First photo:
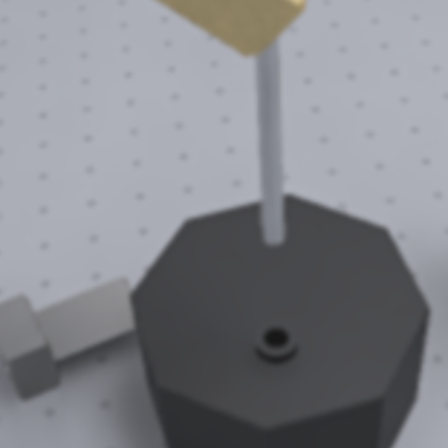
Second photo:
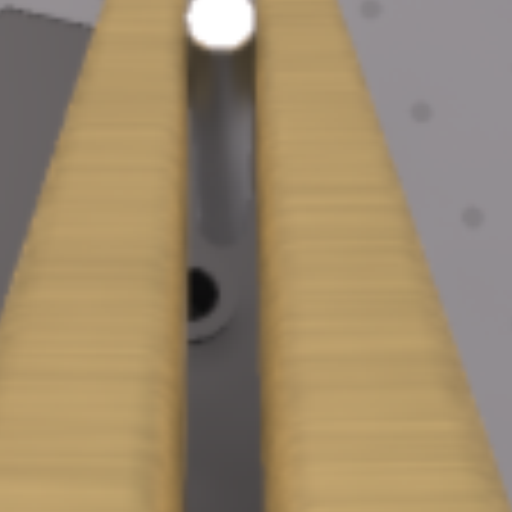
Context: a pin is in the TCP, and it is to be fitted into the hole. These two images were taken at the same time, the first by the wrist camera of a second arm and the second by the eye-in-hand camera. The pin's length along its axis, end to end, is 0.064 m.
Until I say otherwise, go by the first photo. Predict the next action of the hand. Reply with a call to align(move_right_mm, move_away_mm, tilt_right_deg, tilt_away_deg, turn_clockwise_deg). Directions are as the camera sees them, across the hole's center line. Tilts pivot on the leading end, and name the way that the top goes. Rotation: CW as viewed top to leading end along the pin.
align(-0.1, 0.1, 0, -6, 0)
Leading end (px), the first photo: (273, 238)
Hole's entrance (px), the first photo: (276, 337)
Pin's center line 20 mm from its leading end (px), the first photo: (270, 154)
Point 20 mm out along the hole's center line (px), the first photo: (274, 277)
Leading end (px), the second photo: (222, 224)
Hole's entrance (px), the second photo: (190, 293)
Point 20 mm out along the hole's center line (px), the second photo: (209, 252)
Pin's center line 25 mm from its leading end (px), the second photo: (221, 161)
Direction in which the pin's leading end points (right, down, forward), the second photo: [-0.01, 0.42, 0.91]
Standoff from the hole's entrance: 31.6 mm
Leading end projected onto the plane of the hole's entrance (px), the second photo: (191, 292)
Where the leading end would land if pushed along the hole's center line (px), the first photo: (276, 338)
